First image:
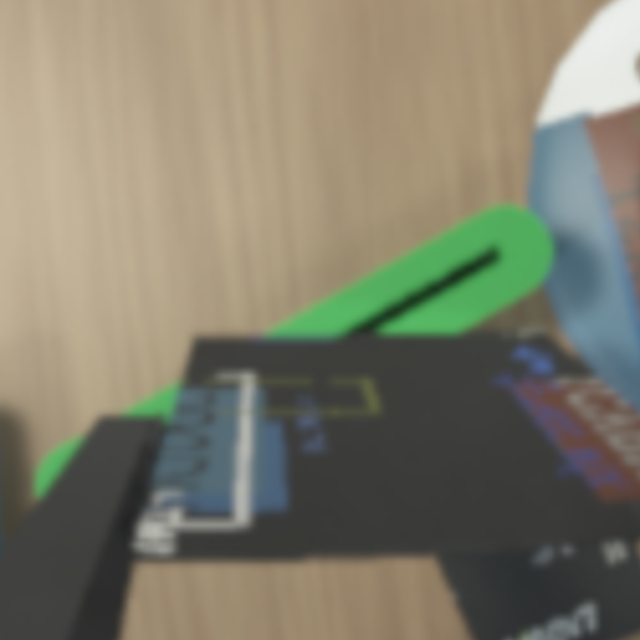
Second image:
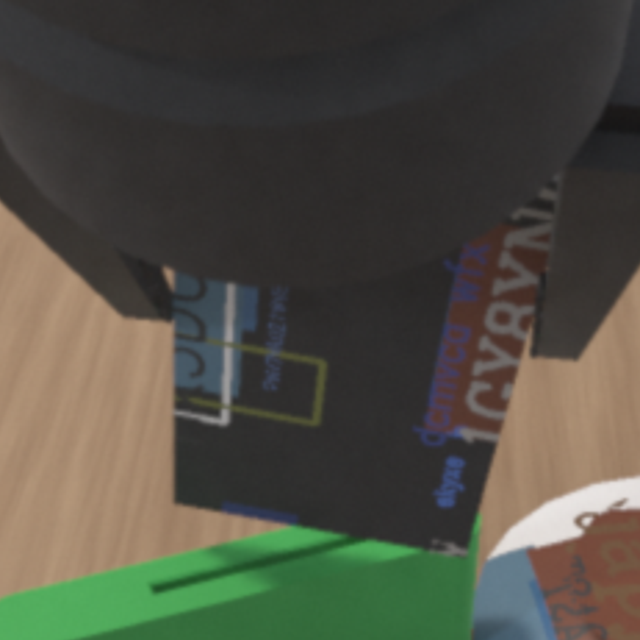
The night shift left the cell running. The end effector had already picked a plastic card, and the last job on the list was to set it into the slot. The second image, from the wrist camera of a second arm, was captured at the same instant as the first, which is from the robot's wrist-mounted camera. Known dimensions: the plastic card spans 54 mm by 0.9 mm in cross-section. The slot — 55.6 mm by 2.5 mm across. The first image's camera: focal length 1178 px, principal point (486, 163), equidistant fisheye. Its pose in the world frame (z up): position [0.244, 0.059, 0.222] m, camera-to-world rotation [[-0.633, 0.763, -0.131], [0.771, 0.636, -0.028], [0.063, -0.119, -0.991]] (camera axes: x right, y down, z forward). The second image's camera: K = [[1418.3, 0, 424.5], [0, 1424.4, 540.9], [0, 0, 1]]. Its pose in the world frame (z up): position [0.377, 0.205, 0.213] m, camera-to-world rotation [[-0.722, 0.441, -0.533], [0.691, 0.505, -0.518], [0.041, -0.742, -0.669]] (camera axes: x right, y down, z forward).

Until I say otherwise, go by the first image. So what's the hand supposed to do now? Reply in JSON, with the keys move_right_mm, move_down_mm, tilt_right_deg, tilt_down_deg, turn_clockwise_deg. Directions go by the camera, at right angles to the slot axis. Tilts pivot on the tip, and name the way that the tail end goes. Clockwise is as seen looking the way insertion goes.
{"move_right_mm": -3.8, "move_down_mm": 0.6, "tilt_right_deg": -7, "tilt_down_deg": -10, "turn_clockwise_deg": -29}
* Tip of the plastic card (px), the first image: (370, 336)
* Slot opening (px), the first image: (347, 338)
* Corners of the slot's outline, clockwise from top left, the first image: (192, 415), (496, 245), (504, 259), (200, 429)
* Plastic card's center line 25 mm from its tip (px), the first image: (386, 375)
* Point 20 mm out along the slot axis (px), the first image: (339, 342)
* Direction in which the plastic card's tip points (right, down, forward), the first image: [-0.18, -0.07, 0.98]
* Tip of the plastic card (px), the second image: (320, 530)
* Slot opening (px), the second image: (299, 551)
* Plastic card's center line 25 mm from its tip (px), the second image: (332, 441)
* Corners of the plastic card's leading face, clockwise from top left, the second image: (182, 502), (458, 553), (458, 557), (181, 506)
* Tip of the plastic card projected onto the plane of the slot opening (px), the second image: (320, 551)
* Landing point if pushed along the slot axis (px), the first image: (371, 335)
